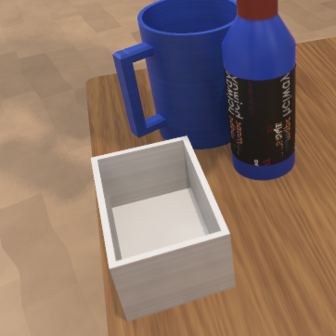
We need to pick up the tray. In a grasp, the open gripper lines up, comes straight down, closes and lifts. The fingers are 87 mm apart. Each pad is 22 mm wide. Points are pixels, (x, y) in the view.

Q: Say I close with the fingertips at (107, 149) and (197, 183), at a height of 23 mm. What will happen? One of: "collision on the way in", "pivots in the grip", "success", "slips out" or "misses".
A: collision on the way in
